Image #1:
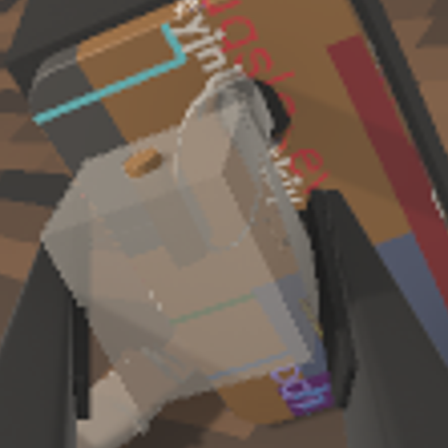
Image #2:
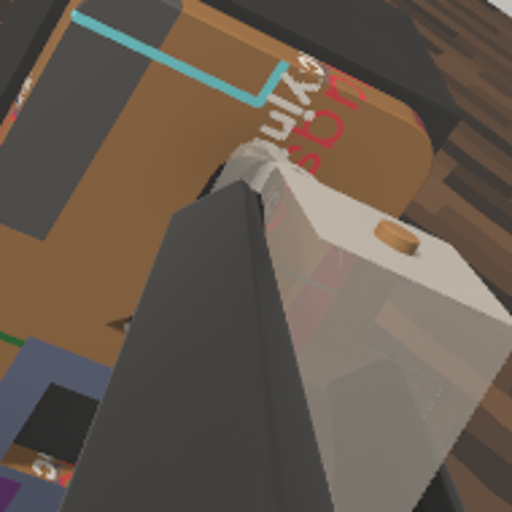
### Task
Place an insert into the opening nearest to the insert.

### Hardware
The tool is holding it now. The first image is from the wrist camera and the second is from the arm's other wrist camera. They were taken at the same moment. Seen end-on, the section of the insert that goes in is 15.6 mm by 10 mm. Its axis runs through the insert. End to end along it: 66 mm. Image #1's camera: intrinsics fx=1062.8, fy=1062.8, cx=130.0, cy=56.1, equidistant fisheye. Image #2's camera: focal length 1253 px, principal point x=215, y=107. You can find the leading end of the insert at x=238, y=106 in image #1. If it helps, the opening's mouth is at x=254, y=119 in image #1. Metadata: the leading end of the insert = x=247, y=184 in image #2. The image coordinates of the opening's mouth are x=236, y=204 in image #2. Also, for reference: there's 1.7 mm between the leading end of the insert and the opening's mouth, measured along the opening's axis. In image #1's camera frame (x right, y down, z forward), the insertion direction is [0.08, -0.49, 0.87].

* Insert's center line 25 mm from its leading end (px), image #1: x=220, y=164
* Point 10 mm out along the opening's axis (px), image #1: x=255, y=150
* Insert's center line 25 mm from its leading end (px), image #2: x=279, y=247
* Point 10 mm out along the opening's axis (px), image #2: x=242, y=239
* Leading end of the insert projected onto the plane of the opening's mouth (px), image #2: x=246, y=178
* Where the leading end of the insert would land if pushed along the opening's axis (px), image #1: x=238, y=102

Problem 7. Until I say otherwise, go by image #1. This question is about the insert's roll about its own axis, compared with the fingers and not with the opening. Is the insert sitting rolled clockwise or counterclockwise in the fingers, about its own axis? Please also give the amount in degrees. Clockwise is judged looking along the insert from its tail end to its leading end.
25° counterclockwise

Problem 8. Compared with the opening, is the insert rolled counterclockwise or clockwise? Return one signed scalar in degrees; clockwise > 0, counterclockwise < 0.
0

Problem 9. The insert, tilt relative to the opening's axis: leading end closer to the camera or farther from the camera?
Farther

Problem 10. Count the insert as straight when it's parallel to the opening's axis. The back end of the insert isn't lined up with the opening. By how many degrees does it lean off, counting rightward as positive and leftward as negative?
-7°

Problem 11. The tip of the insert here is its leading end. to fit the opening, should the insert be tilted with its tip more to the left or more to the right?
left

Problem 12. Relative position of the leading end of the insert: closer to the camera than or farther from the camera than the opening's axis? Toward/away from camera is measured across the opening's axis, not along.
Closer

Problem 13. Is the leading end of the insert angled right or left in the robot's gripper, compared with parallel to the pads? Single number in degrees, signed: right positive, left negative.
+13

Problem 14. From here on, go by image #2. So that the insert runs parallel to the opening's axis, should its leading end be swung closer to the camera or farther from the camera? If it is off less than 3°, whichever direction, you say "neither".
Closer

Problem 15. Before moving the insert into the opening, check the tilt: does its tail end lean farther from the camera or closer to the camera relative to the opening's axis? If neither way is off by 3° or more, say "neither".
Closer
